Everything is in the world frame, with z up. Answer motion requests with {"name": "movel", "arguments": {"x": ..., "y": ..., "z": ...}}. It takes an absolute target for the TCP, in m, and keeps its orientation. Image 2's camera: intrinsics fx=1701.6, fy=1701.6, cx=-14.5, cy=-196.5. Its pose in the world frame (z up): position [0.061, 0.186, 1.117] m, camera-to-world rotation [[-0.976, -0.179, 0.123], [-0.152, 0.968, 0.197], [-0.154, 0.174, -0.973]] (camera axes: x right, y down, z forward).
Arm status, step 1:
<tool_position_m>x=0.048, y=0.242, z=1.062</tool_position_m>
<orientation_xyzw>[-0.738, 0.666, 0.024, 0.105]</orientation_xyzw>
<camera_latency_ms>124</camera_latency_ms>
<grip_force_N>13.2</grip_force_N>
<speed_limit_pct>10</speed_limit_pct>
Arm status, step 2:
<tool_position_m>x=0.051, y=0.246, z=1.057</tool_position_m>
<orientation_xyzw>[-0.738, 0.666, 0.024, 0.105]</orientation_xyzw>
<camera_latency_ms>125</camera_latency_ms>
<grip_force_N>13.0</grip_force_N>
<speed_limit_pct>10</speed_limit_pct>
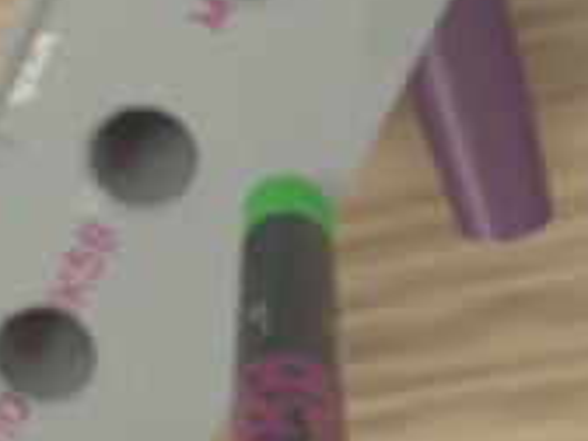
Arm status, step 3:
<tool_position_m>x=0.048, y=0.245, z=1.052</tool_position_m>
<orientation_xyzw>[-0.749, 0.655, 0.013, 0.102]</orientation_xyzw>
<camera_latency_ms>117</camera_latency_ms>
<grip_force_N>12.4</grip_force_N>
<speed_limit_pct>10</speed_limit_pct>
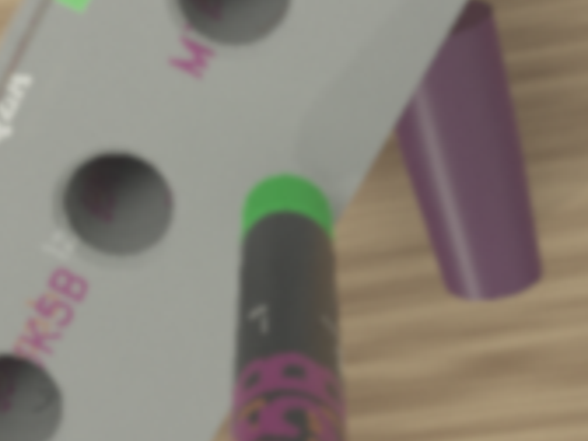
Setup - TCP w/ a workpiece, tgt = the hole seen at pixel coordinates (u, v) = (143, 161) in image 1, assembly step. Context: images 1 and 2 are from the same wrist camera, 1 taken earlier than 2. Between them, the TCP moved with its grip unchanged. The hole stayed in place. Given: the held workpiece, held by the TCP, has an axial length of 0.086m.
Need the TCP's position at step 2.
x=0.051, y=0.246, z=1.057
